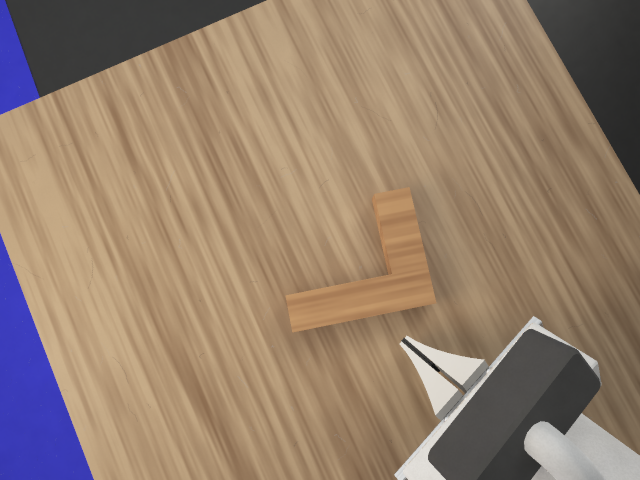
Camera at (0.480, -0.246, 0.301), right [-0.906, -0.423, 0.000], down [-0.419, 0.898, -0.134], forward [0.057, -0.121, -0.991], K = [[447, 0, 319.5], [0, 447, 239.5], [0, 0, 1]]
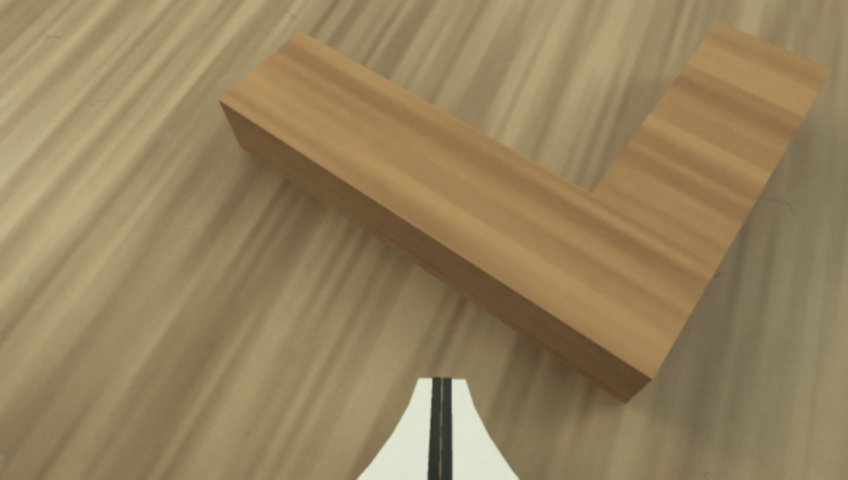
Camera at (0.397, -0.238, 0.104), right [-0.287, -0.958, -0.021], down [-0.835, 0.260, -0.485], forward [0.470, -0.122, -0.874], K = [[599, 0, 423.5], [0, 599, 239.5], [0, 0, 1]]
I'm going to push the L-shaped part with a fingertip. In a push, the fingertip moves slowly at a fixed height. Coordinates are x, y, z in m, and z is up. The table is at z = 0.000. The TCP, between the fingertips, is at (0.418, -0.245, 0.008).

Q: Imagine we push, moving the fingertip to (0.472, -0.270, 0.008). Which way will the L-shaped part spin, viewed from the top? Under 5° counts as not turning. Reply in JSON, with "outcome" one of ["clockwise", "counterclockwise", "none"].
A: {"outcome": "clockwise"}
